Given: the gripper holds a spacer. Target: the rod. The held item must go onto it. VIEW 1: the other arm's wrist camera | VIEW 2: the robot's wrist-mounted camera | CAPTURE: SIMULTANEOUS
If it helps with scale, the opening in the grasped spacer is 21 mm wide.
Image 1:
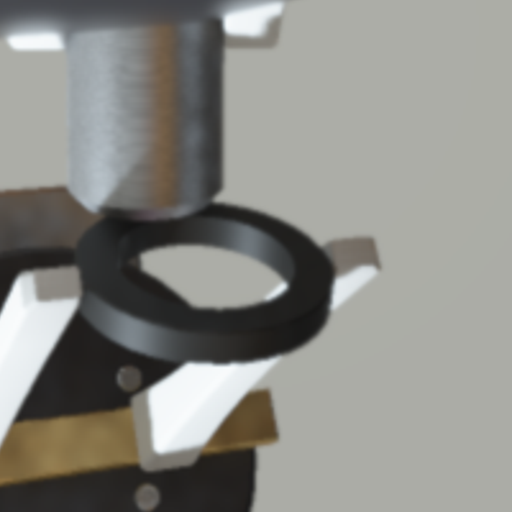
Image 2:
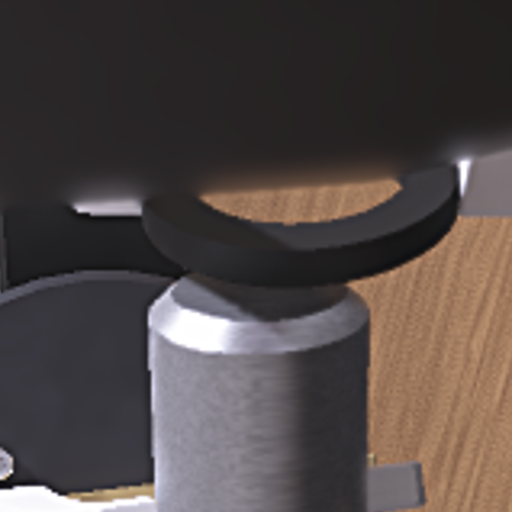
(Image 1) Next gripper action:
Swing the spacer's tail end 5° right and 10° closer to the camera, pivoting on its leading end. Shift the spacer 7.1 mm left and 13.4 mm farther from the camera. Then slide it straight on.
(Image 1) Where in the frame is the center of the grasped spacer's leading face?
[204, 259]
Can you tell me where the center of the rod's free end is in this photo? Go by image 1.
[146, 200]
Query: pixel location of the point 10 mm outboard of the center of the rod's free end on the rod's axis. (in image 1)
[147, 276]
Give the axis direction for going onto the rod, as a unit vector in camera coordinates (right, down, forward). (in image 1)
[0.00, -0.99, -0.16]
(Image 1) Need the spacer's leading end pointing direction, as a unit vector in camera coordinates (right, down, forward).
[0.09, -0.94, -0.33]
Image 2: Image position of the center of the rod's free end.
[259, 290]
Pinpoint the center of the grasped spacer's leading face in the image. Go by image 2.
[302, 207]
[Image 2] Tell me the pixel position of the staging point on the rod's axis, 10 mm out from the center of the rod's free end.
[258, 182]
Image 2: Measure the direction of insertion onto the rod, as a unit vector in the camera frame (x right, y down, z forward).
[-0.02, 0.95, 0.31]
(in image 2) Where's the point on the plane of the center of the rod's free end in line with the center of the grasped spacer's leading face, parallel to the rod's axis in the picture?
[302, 237]
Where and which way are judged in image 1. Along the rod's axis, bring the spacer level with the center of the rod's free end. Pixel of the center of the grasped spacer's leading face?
[204, 234]
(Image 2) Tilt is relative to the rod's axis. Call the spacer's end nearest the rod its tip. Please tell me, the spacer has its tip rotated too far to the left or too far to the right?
Too far to the right.
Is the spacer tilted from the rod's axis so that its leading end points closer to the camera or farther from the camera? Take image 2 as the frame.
farther
